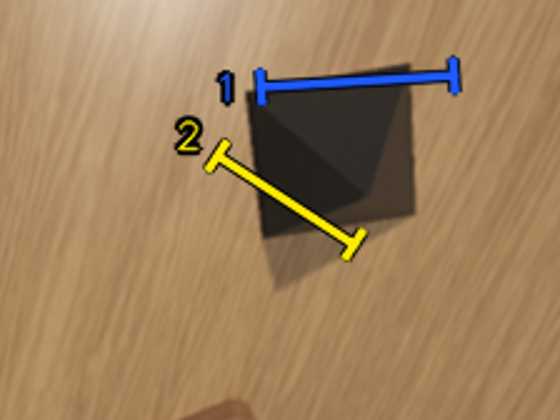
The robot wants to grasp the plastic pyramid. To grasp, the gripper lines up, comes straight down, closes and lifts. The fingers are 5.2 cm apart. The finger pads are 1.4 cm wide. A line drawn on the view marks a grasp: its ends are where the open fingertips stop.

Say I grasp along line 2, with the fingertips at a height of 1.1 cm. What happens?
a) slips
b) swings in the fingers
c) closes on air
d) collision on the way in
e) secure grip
a
